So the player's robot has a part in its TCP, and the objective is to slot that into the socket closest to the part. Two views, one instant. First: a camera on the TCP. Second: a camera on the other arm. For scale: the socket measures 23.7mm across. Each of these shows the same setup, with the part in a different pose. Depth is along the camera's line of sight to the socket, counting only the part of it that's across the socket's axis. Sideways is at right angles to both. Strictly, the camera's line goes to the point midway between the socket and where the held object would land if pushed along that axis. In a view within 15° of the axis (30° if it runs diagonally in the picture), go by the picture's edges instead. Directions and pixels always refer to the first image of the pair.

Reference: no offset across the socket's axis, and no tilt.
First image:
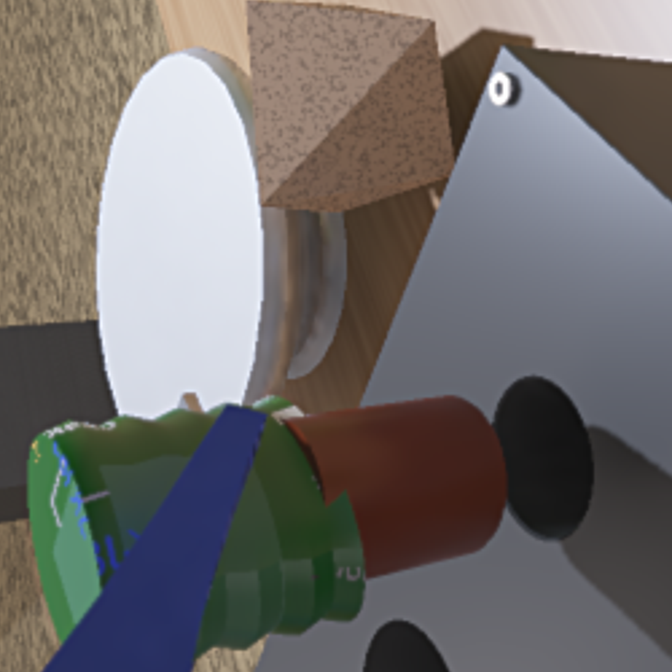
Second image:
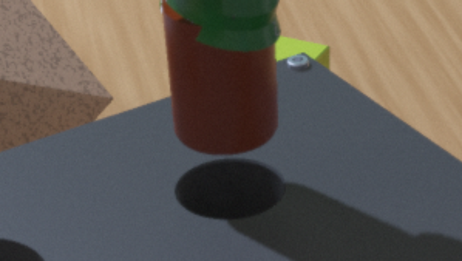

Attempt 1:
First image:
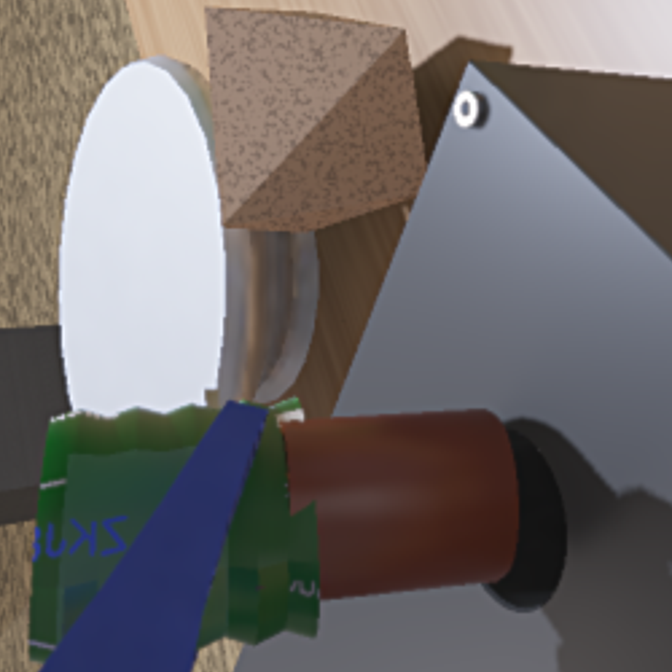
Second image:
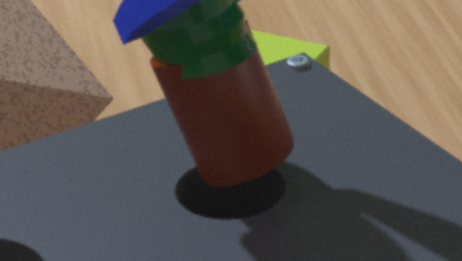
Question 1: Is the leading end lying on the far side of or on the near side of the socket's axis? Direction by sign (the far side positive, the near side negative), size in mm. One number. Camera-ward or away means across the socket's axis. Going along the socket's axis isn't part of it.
-4
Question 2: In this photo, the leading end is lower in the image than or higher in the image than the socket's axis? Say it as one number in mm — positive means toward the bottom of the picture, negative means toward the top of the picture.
-4
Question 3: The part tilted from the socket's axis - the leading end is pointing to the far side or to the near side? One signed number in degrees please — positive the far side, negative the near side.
-20
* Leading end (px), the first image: (494, 492)

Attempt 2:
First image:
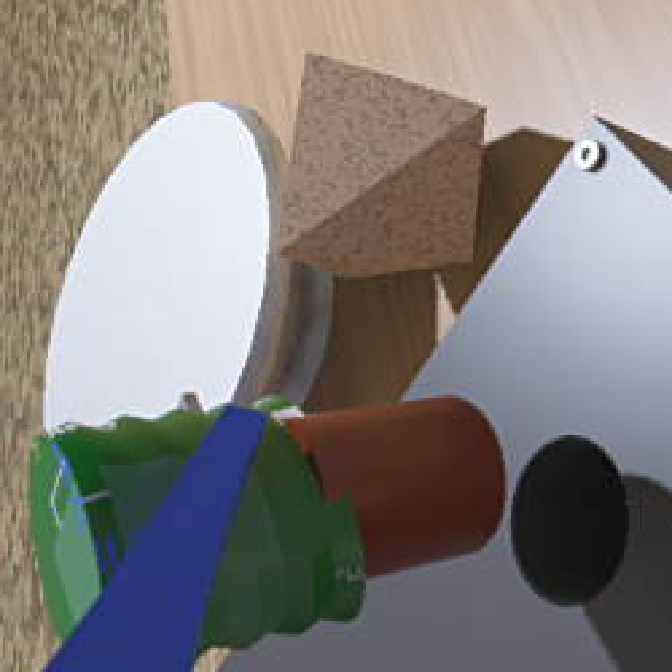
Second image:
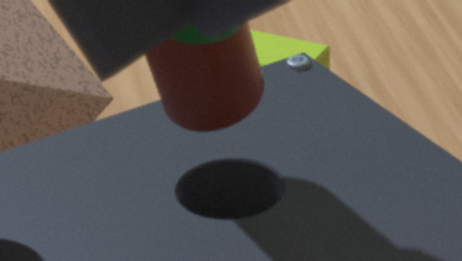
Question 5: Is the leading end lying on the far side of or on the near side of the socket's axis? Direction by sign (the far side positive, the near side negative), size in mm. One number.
4
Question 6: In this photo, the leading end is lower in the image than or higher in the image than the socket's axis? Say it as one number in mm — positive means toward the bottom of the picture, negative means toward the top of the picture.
-5
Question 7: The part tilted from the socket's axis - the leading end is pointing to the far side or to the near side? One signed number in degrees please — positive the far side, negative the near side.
-6
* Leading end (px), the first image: (461, 472)

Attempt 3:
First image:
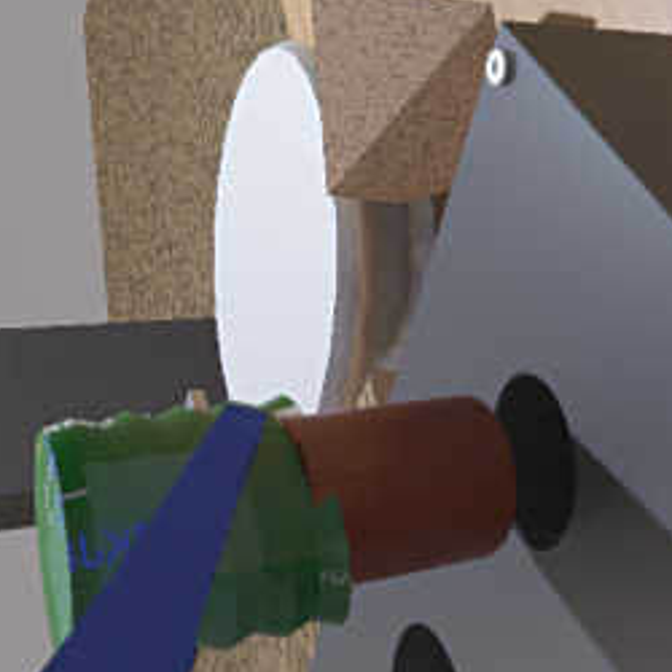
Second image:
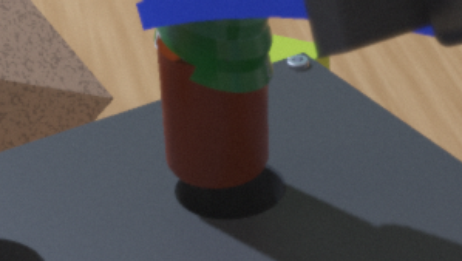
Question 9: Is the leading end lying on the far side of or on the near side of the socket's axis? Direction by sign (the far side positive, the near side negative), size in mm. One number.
2
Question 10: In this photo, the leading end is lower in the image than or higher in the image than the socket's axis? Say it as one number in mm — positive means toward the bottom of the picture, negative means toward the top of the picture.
1
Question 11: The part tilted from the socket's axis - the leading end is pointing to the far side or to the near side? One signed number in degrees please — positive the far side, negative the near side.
1
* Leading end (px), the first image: (478, 473)
